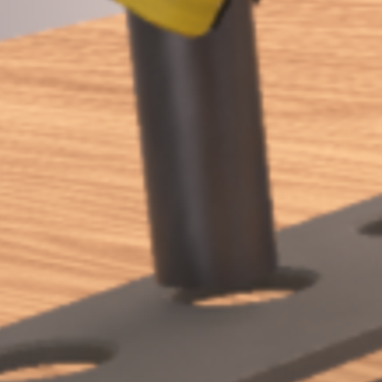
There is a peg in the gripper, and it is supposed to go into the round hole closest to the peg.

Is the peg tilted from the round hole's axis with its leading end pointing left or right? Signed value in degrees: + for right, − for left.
0
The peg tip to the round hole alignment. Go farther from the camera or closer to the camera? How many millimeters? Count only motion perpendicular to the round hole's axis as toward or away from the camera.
Can't tell exactly from this view: probably between 6 mm farther and 17 mm farther. I'd look again from closer, or from another side.
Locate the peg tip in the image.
[216, 273]
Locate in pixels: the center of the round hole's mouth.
[241, 285]
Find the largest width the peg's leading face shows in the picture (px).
125
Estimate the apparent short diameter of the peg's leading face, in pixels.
26
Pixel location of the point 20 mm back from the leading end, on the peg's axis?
[202, 141]
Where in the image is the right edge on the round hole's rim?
[314, 277]
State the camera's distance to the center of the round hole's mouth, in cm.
53.6 cm
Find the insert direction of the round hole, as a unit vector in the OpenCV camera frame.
[0.15, 0.94, 0.30]
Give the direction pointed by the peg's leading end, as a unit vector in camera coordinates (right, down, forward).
[0.15, 0.94, 0.30]
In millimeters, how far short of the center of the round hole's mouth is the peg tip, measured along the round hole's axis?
4 mm
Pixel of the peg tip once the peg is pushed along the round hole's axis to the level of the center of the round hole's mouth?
[219, 301]
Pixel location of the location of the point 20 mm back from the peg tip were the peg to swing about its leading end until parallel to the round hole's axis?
[202, 141]
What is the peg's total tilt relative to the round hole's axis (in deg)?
0
